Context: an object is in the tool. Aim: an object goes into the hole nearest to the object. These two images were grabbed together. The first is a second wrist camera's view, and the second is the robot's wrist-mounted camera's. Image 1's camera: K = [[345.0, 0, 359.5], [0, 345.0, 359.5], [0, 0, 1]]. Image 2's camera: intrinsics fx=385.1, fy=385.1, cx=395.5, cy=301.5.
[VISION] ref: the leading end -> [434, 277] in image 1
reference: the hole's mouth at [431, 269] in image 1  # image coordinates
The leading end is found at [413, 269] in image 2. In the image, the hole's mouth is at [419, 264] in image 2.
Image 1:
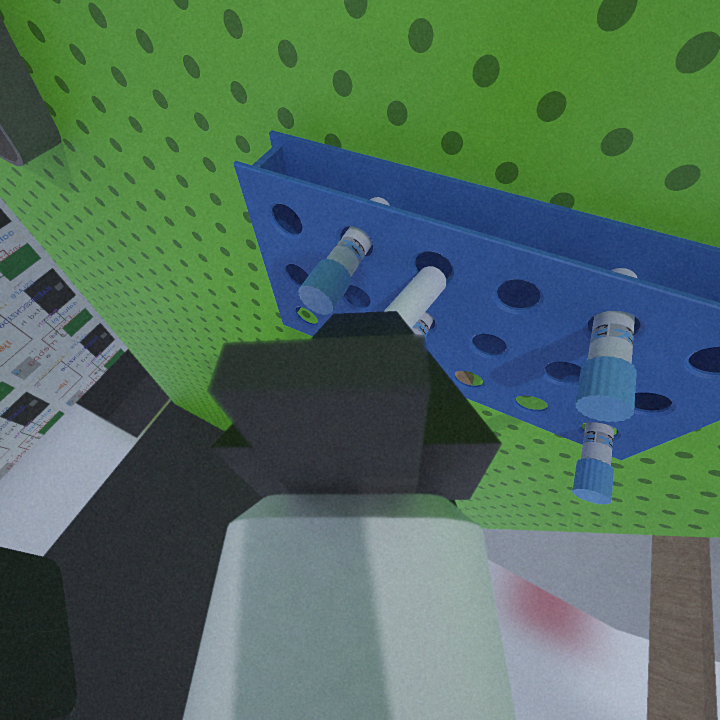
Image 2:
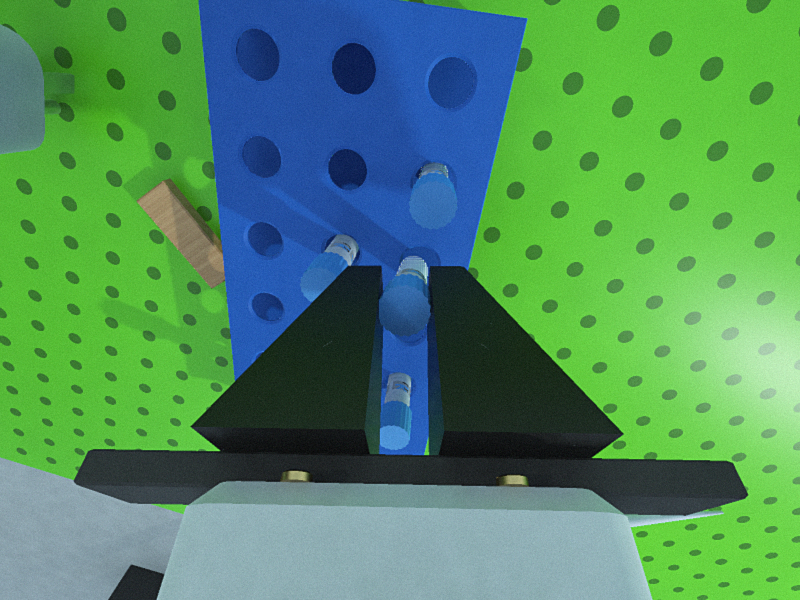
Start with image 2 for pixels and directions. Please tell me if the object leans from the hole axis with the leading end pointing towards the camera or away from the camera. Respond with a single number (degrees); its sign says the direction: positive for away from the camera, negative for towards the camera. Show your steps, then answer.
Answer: Leading end at [413, 269]
30 mm back along its center line: [408, 290]
If it were straight, that would be at [408, 311]
The difference has a component of 20.0 px towards the camera
At about 3.16 px/mm, that's 20.0 / 3.16 = 6.3 mm
Its tail end leans asin(6.3 / 30) = 12° that way, so its leading end points away from the camera
Answer: +12
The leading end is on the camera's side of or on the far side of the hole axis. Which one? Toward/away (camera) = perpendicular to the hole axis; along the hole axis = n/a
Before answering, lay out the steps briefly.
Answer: Image 2: leading end at [413, 269], hole at [419, 264]
Image 1: leading end at [434, 277], hole at [431, 269]
Let g be the gap along the axis, d the offset away from image 2's camera, and s the offset to the right in image 2
s ≈ -2.0 mm
In image 2 it looks 1.8 mm out along the axis: 0.38 g + 0.92 d + 0.02 s = 1.8
In image 1 it looks 1.9 mm out along the axis: 0.69 g - 0.16 d - 0.7 s = 1.9
Solving: g = 1.1 mm, d = 1.6 mm
Answer: Far side
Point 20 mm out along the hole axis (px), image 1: [409, 313]
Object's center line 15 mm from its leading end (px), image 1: [409, 306]
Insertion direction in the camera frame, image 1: [0.43, -0.78, 0.47]
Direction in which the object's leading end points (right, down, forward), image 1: [0.61, -0.69, 0.39]
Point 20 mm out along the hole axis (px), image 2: [417, 289]
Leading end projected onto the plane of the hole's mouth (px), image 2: [413, 267]
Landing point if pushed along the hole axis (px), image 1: [435, 275]
